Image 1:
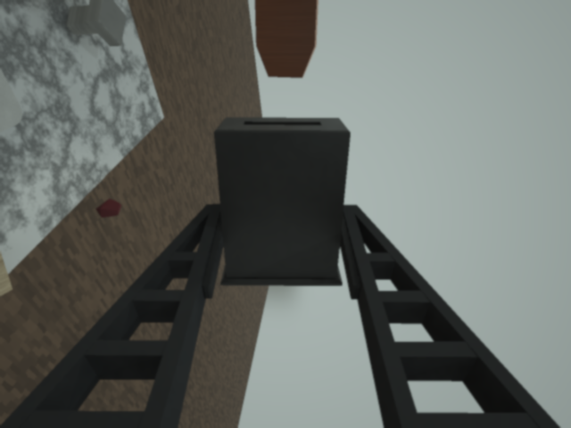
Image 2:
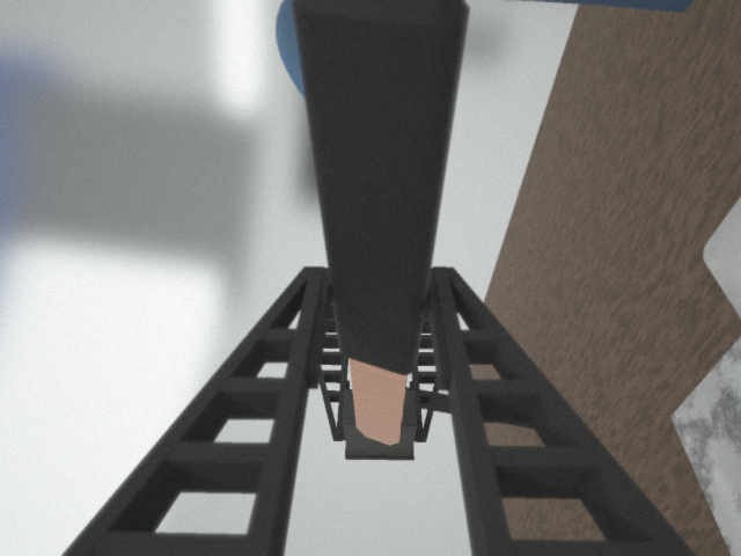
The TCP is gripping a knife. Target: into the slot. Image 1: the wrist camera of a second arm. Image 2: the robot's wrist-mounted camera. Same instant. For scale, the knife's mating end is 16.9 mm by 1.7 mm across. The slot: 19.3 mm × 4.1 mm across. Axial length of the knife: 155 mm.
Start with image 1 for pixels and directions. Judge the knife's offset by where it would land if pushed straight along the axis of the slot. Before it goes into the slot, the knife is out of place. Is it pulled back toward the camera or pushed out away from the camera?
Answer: Pushed out
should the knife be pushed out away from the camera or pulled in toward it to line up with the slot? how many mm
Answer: pulled in toward the camera, 17.4 mm
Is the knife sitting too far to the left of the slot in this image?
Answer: No
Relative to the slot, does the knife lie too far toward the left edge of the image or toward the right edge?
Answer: It lies too far toward the right edge.
